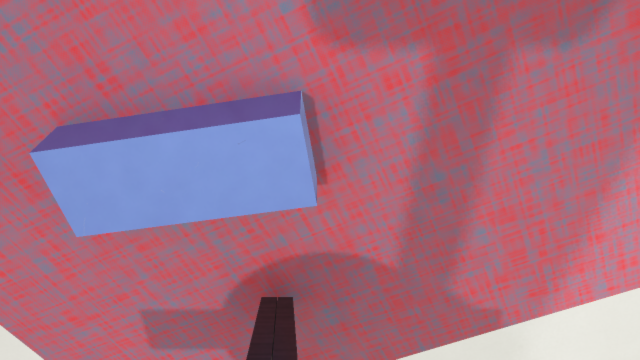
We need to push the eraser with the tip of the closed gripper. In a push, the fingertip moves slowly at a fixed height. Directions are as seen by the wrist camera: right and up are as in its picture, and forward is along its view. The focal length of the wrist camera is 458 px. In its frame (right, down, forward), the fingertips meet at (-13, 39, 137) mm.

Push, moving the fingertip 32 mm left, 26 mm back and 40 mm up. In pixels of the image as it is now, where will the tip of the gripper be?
(134, 171)

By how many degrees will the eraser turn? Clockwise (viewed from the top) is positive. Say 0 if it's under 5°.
28
